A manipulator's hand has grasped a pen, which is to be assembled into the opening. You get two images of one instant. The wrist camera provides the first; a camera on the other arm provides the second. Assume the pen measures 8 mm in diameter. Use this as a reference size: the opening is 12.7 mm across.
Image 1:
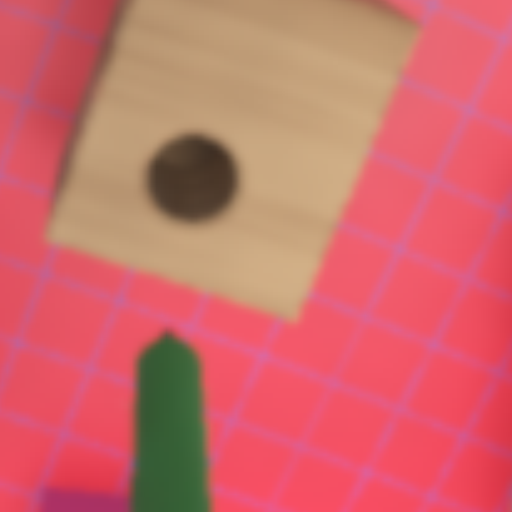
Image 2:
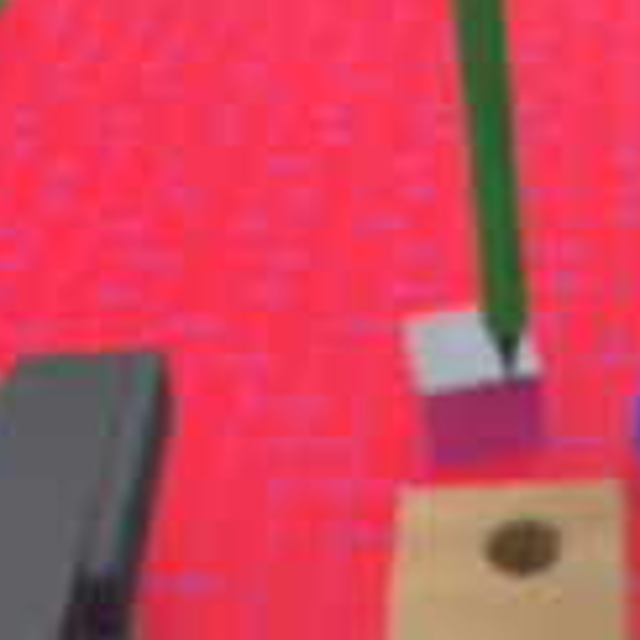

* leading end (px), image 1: (168, 330)
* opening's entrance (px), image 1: (192, 180)
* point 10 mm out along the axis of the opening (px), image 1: (196, 199)
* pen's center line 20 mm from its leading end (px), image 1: (169, 399)
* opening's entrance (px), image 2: (523, 544)
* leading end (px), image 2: (510, 377)
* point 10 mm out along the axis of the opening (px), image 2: (518, 500)
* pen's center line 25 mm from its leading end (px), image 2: (499, 250)
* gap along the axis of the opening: 24.4 mm
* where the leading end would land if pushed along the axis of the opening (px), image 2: (521, 487)
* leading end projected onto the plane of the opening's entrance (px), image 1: (163, 268)
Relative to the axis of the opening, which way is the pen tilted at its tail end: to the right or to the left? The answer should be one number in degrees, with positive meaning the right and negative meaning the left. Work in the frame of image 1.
-1
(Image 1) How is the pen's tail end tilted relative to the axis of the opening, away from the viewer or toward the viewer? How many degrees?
away, 2°
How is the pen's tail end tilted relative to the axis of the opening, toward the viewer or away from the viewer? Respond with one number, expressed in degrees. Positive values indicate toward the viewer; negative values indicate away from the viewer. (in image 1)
-2
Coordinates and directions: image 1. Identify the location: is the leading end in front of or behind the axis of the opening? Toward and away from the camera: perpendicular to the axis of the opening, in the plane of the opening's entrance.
behind
